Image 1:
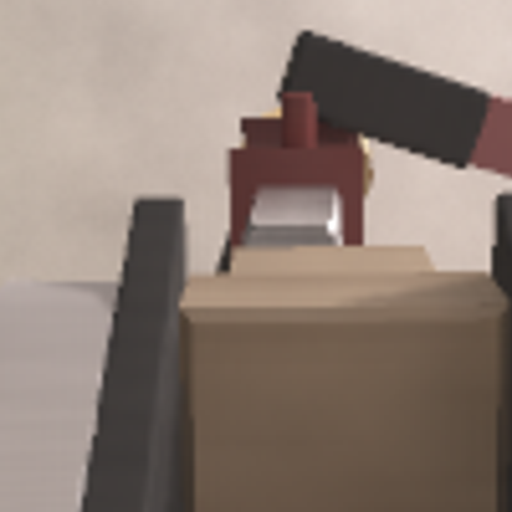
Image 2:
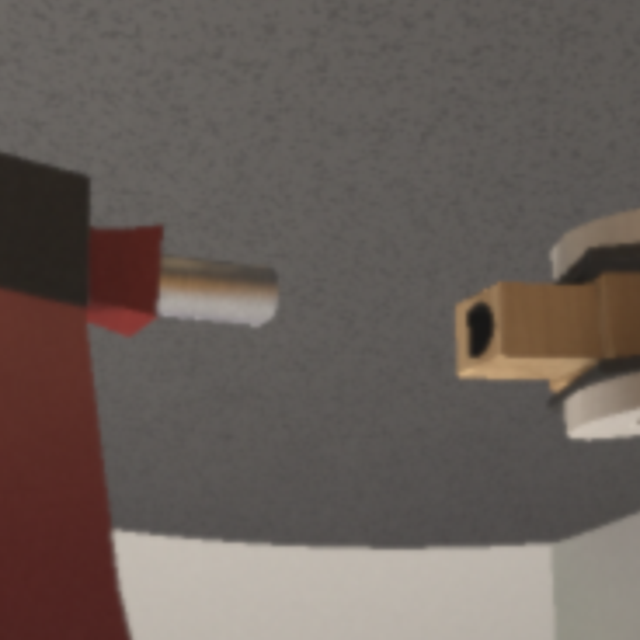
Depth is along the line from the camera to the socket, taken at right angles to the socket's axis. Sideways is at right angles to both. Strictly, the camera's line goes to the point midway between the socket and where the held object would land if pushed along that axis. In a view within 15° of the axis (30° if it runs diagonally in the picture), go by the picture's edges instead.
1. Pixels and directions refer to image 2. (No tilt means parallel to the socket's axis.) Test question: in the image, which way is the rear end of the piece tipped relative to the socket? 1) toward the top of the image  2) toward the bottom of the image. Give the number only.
2
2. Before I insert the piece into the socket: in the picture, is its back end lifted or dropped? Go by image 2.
Dropped
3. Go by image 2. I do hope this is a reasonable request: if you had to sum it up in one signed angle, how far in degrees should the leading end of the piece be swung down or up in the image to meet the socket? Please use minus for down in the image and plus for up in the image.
-3°
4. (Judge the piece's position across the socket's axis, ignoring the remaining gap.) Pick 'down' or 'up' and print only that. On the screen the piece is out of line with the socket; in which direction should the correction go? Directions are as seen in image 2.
down
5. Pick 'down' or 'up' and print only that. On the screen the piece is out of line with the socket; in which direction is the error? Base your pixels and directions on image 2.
up
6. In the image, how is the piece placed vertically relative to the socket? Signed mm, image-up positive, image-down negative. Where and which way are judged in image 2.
+1.9 mm
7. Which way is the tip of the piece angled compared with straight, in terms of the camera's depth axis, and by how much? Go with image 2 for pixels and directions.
Toward the camera, 2°
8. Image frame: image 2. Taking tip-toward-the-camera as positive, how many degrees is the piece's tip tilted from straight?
2 degrees
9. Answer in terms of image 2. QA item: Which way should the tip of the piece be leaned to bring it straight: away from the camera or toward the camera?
The tip should be leaned 2° away from the camera.
